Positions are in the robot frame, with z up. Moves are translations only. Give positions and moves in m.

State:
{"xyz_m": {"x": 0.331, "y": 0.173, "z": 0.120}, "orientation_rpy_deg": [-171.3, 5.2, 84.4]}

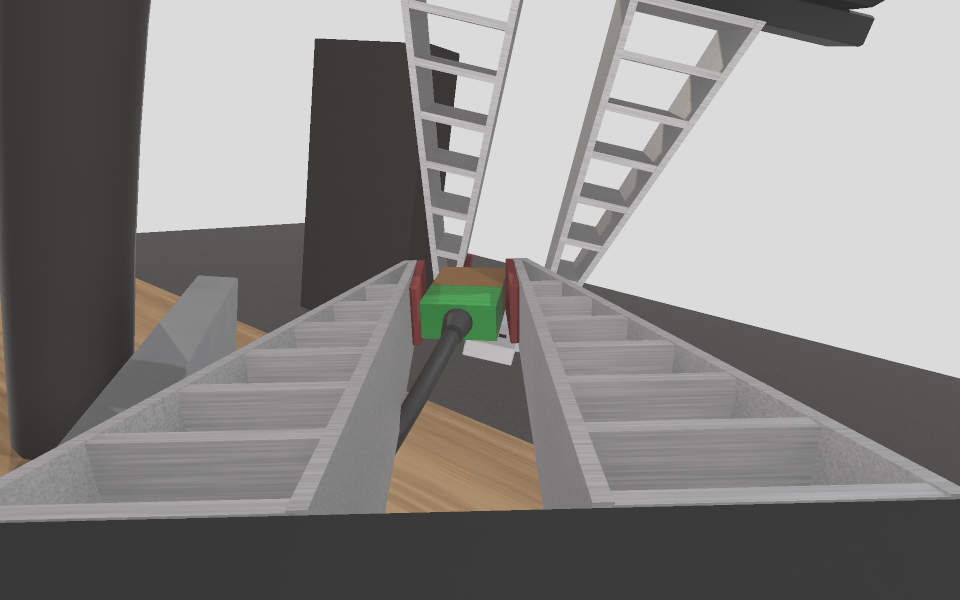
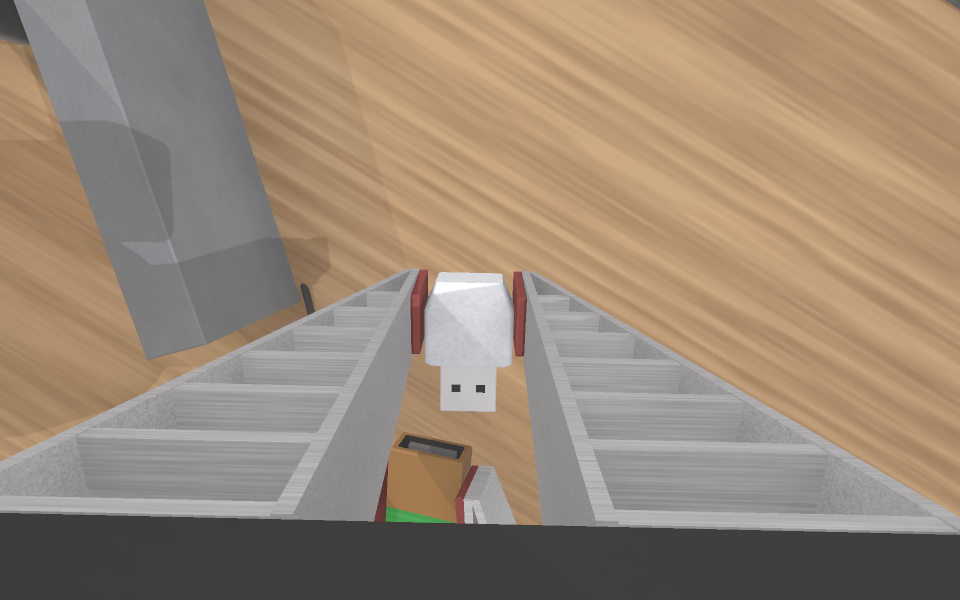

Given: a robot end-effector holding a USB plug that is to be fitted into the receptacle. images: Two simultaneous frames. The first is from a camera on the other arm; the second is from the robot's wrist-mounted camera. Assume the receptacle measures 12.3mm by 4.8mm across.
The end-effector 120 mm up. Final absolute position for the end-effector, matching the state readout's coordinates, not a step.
{"x": 0.331, "y": 0.173, "z": 0.240}
